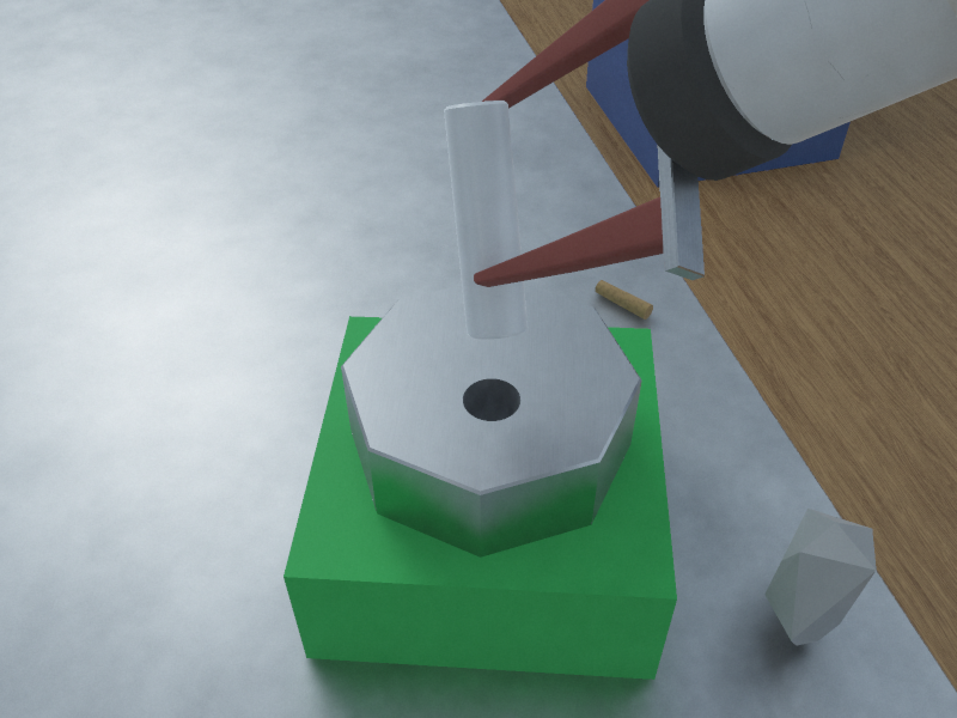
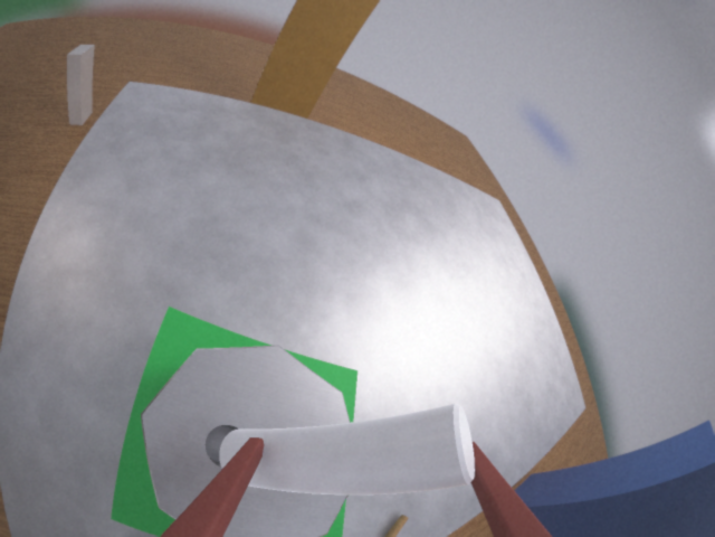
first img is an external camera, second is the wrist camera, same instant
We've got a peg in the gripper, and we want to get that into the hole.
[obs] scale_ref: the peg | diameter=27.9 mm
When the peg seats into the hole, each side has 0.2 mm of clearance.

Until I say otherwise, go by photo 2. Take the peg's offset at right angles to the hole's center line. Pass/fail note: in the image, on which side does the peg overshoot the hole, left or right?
Right

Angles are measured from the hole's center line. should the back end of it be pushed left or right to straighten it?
left

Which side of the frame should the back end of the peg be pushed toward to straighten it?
Left

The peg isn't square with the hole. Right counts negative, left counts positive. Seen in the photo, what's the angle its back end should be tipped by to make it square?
32°

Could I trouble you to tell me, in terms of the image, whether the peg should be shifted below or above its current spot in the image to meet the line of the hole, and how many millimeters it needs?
Above, 2.6 mm

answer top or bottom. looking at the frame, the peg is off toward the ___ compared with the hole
bottom
